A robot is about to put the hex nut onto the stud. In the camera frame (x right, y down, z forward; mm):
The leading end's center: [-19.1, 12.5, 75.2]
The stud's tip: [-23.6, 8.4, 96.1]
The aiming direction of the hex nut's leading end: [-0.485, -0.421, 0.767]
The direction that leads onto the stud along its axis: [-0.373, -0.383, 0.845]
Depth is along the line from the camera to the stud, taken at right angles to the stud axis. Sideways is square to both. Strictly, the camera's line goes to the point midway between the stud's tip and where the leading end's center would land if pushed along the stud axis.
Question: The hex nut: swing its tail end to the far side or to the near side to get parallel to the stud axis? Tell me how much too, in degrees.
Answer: Near side, 5°

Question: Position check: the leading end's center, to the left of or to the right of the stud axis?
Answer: Left

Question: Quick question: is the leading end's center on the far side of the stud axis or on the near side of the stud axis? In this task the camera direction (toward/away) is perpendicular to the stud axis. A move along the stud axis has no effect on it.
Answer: Near side

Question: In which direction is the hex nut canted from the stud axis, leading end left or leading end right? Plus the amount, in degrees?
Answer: Left, 6°
